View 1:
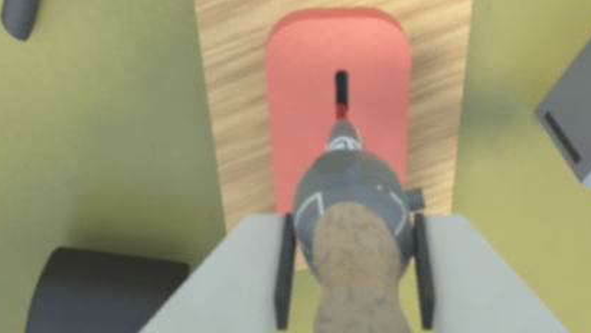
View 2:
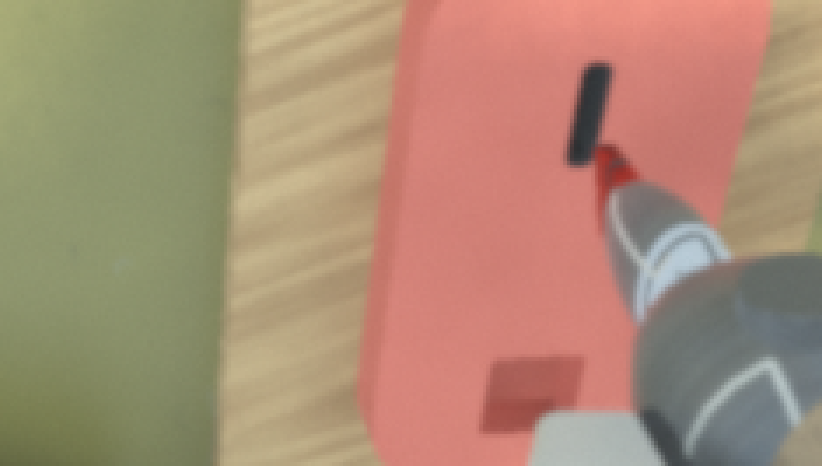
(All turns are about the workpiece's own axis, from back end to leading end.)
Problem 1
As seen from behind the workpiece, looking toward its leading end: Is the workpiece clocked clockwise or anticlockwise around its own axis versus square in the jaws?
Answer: Anticlockwise
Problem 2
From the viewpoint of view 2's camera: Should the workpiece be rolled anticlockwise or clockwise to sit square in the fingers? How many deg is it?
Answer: Clockwise, 13°
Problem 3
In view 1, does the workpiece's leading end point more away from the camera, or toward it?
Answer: Away
